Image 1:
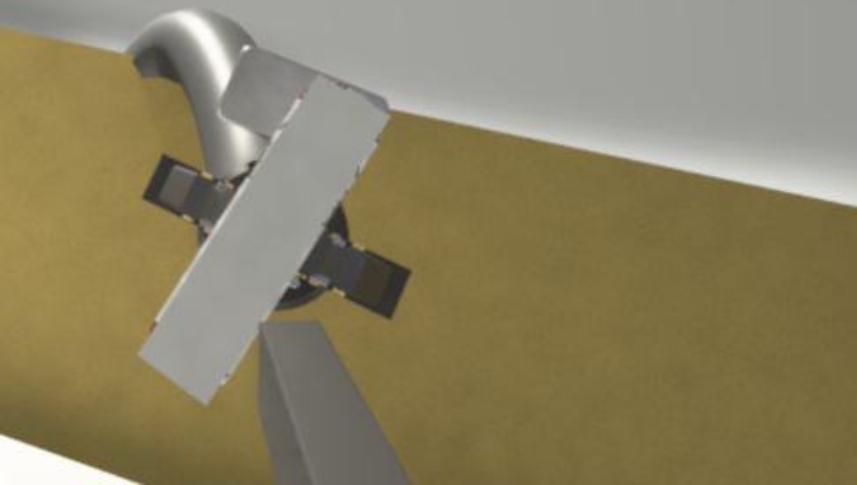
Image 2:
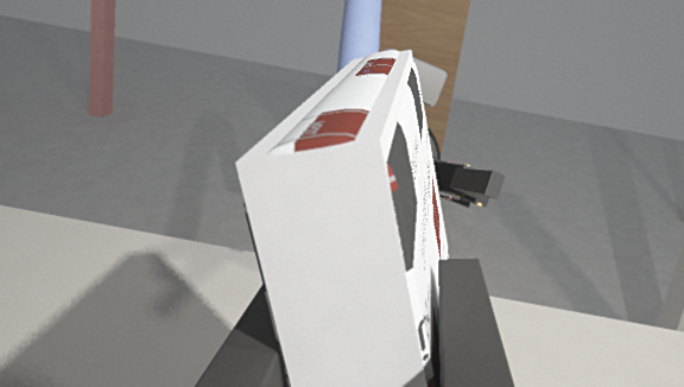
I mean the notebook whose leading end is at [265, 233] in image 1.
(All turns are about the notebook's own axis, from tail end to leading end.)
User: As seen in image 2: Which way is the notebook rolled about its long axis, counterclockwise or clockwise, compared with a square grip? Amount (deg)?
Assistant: Counterclockwise, 8 degrees
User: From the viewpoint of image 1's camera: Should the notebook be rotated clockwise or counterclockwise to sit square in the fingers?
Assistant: Counterclockwise
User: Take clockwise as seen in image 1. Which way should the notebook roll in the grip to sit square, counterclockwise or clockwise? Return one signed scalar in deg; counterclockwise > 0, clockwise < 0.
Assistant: +8
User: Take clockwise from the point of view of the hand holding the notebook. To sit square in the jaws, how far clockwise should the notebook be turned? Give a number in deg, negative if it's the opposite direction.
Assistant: +8
